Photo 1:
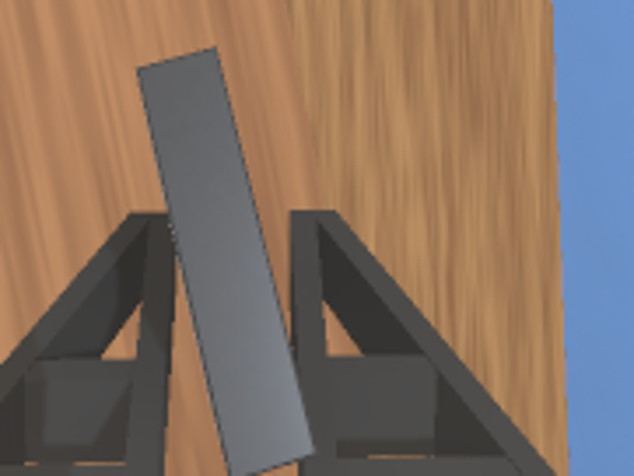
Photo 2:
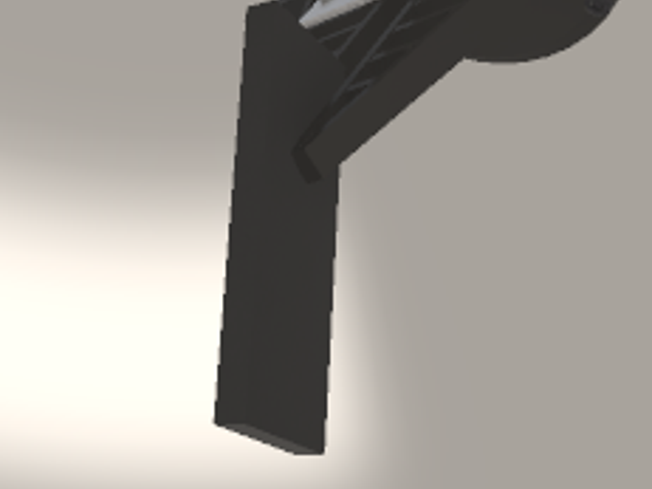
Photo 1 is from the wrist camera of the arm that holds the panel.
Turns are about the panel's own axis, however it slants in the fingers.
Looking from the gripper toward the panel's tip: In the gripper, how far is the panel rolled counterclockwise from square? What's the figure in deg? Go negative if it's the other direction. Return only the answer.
14.9
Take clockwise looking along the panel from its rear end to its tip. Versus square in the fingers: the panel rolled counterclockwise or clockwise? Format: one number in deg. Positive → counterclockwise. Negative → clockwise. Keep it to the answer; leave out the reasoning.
14.9
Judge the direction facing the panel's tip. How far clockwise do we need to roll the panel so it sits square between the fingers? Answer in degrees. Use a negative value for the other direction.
-14.9
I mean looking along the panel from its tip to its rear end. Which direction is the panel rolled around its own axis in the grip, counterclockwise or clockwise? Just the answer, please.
clockwise
